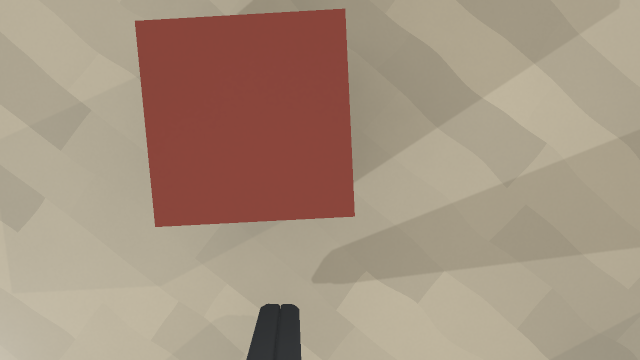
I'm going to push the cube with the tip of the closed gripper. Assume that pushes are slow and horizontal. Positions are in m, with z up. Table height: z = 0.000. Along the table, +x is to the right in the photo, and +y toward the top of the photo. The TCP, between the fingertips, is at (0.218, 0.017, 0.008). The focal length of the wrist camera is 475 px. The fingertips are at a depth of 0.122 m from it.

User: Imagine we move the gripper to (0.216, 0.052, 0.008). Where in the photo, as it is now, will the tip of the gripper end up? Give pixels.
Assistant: (271, 176)

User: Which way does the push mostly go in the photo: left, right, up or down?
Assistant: up

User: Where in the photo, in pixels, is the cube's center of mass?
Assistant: (260, 121)

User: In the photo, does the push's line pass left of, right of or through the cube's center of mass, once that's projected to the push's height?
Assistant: Through it

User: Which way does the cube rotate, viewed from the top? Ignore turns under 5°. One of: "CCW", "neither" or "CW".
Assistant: neither

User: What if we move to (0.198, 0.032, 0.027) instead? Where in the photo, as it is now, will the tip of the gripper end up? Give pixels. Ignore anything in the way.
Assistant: (181, 279)
